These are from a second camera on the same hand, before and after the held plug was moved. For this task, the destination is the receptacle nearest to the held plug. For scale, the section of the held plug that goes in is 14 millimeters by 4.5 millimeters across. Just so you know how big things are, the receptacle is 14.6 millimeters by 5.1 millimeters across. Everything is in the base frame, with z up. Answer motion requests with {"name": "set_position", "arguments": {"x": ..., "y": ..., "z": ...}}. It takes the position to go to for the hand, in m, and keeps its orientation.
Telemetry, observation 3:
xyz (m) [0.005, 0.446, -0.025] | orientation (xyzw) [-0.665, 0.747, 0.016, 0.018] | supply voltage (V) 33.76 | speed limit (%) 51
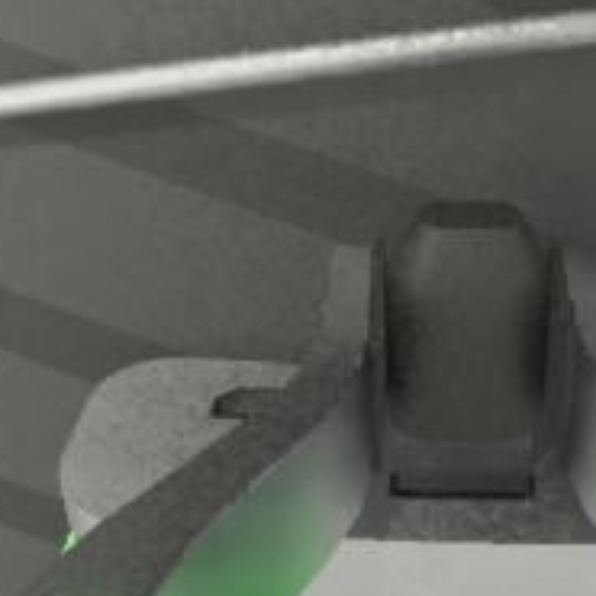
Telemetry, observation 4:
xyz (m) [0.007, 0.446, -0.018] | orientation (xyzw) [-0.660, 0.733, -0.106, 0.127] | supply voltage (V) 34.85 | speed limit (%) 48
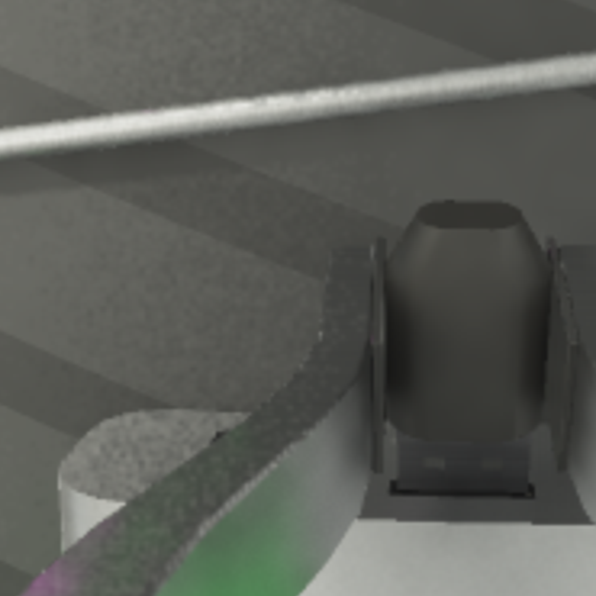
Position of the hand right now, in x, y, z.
[0.007, 0.446, -0.018]
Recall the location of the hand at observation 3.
[0.005, 0.446, -0.025]
